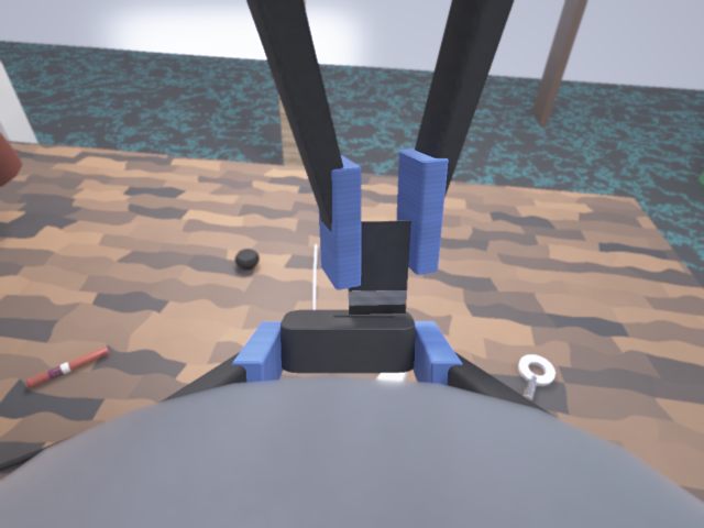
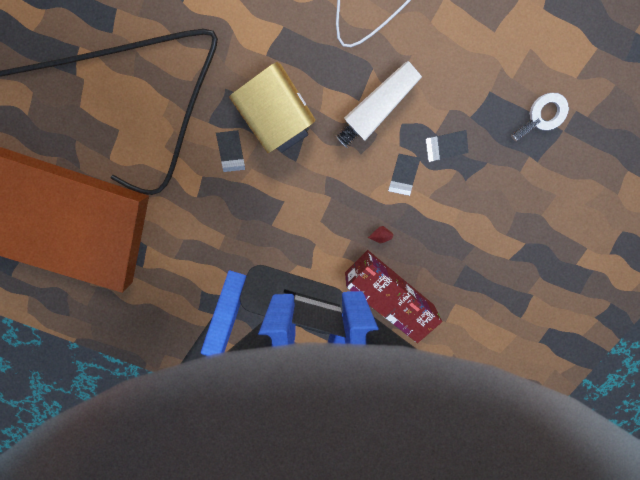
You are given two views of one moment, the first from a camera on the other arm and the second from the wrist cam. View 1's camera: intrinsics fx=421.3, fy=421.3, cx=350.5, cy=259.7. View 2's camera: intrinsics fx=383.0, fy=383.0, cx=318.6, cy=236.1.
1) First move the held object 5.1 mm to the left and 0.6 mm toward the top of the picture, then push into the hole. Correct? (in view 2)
No. Swing the held object's tail end 5.1° to the right and 15.0° toward the top of the picture, pivoting on its leading end. Then make that move, and push it straight in.
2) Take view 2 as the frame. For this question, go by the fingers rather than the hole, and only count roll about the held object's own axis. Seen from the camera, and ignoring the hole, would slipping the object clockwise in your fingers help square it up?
No
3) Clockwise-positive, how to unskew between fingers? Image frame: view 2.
-18.3°
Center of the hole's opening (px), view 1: (363, 316)
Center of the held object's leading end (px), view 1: (377, 313)
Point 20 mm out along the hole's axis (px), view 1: (363, 263)
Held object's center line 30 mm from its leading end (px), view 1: (378, 239)
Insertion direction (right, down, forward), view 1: [0.00, 0.98, 0.18]
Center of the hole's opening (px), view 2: (306, 297)
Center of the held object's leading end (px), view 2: (317, 299)
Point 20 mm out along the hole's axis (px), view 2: (310, 300)
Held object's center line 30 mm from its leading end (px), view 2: (318, 323)
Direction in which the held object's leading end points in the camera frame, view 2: [-0.01, -0.15, 0.99]
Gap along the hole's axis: 0.7 mm
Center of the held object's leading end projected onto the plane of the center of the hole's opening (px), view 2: (317, 299)
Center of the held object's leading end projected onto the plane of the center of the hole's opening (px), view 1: (377, 315)
